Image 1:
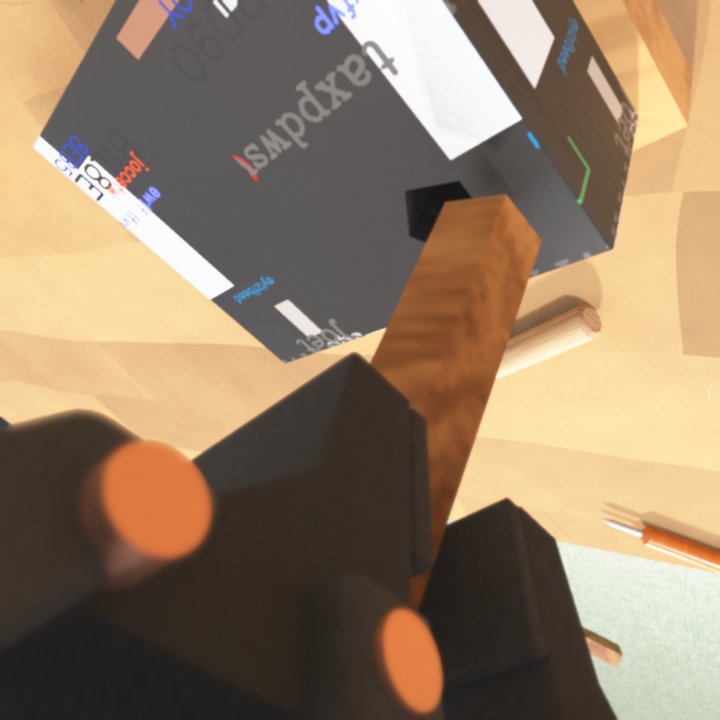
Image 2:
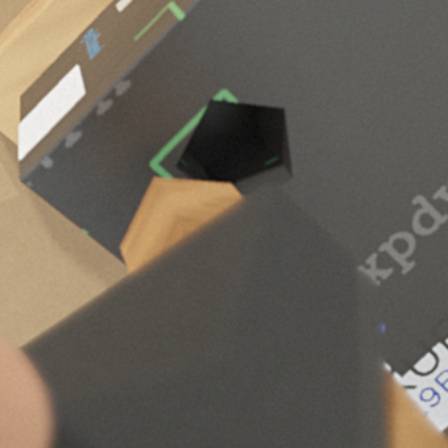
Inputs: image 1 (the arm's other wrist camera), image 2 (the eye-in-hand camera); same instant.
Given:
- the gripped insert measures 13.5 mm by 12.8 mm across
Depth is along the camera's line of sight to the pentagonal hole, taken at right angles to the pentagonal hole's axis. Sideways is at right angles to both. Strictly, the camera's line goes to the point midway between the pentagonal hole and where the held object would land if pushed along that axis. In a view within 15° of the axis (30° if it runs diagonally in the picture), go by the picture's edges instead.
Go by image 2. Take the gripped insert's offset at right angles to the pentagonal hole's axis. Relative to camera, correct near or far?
Near
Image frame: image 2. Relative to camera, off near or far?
Far
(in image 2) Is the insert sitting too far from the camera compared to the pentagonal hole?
Yes
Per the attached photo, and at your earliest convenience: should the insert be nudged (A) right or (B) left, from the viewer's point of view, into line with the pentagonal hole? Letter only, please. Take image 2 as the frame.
A
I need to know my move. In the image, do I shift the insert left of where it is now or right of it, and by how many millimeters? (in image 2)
Right of it, 9.2 mm
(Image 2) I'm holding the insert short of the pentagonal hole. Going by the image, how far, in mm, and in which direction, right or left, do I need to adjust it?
9.2 mm, right
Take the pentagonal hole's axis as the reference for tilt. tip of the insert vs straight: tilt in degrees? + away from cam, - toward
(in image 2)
+3.1°
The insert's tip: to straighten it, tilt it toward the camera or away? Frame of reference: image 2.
Toward, by 3.1°.
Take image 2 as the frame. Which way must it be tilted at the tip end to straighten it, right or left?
right
